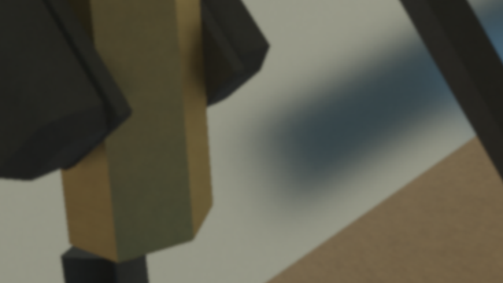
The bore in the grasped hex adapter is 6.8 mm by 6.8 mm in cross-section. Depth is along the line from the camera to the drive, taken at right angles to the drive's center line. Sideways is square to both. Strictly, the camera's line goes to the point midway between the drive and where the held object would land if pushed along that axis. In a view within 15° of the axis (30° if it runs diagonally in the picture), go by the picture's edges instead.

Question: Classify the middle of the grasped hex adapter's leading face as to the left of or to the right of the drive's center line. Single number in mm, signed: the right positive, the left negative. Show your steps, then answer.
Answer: Leading end at [145, 225], drive at [103, 242]
Gap along the axis ≈ 2.3 mm
Pushed straight on, it lands at [147, 244]
Its miss has a component of 44.2 px to the right
Scale that way ≈ 10.09 px/mm
Offset = 44.2 / 10.09 = 4.4 mm
Answer: +4.4
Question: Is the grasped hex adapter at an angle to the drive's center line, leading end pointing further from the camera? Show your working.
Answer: If it were straight, the grasped hex adapter would be seen about 64° from end-on
It's seen about 62° from end-on
Its rear end leans 64 - 62 = 2° nearer to the camera, so its leading end points further from the camera
Answer: yes
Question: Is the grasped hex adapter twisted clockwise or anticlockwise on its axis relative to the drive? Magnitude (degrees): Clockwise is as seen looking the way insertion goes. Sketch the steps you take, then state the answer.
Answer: Across its leading end, its midline runs from [93, 255] to [190, 200]
Matched to the drive, that would run from [112, 259] to [173, 197]
So it's rolled about 21° clockwise
Answer: clockwise, 21 degrees
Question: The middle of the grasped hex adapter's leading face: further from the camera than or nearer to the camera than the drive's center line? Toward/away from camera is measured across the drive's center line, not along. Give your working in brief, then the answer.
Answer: Leading end at [145, 225], drive at [103, 242]
Gap along the axis ≈ 2.3 mm
Pushed straight on, it lands at [147, 244]
Its miss has a component of 13.2 px nearer to the camera
Scale that way ≈ 4.09 px/mm
Offset = 13.2 / 4.09 = 3.2 mm
Answer: nearer
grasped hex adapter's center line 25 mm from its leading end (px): [125, 11]
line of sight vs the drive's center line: 64 degrees
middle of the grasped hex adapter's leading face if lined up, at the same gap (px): [100, 223]
